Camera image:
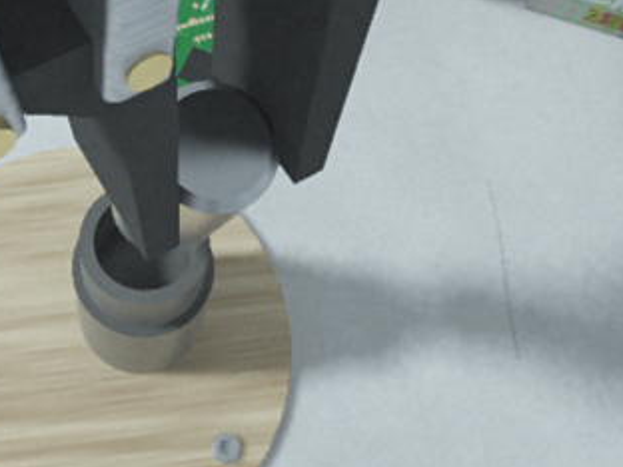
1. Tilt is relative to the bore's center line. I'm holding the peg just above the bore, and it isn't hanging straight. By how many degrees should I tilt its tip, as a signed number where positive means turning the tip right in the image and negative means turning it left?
9°

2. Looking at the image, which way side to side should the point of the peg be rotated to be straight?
Right

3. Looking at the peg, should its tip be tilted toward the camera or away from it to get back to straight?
toward

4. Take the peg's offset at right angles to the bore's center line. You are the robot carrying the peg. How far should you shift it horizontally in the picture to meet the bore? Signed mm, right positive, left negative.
-3 mm

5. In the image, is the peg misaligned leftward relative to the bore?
No

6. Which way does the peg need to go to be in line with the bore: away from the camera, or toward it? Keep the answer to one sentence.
It needs to go toward the camera.

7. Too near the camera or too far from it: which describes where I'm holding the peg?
Too far from it.
